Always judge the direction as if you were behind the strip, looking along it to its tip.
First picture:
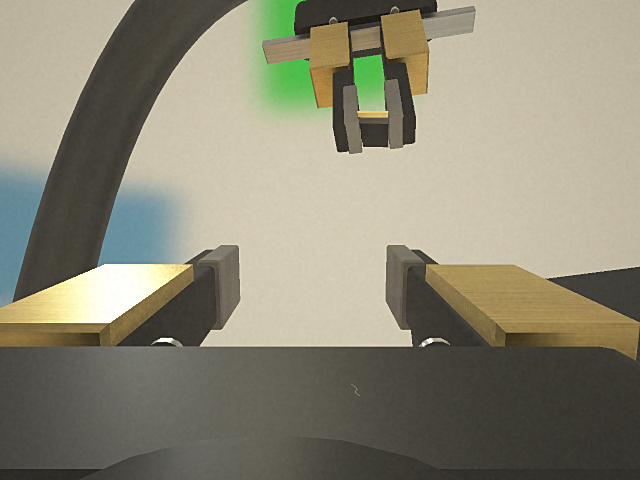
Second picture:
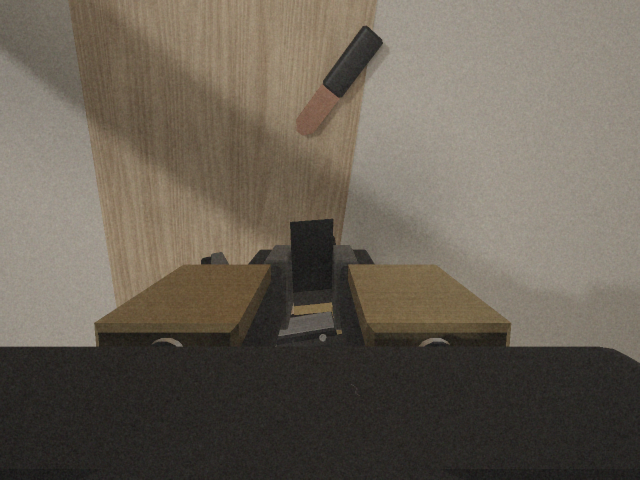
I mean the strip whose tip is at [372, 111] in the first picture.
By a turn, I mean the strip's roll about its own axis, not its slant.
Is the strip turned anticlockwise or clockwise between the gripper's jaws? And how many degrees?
anticlockwise, 8.7 degrees

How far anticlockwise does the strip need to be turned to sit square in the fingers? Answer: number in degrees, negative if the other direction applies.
-8.7
